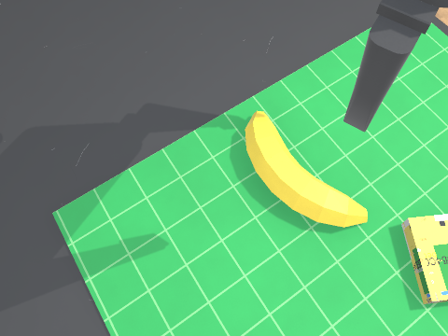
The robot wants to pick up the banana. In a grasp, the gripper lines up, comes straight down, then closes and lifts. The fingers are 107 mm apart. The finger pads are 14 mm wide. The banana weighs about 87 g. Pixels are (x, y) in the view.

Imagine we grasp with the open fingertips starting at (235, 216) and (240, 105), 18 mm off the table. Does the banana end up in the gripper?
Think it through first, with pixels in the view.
Way in: clear.
Between the pads: nothing. They close 1 mm to the side of it.
Answer: No.
